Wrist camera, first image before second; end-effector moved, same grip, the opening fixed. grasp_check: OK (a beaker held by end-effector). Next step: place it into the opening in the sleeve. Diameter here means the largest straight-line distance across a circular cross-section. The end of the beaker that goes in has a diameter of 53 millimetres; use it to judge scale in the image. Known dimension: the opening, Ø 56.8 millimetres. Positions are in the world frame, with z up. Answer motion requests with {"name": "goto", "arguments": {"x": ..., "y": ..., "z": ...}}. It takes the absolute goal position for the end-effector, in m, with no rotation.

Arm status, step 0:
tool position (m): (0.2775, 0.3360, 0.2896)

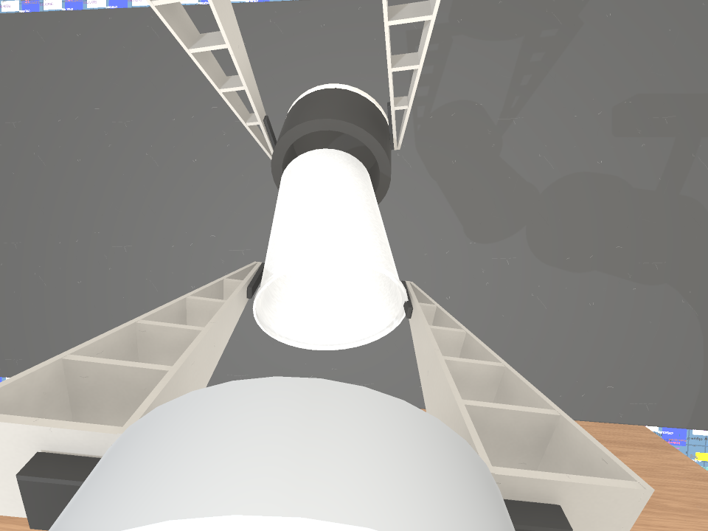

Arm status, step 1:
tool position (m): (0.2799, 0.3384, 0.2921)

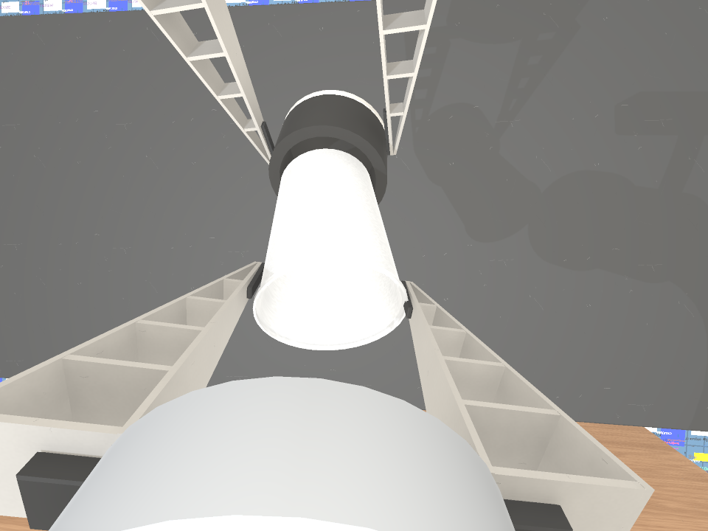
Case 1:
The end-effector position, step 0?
(0.2775, 0.3360, 0.2896)
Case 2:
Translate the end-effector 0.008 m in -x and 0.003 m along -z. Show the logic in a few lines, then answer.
Now at (0.2799, 0.3384, 0.2921)
Move by (-0.0080, 0.0000, -0.0030)
x: 0.2799 - 0.0080 = 0.2719
y: 0.3384 + 0.0000 = 0.3384
z: 0.2921 - 0.0030 = 0.2891
Final answer: {"name": "goto", "arguments": {"x": 0.2719, "y": 0.3384, "z": 0.2891}}
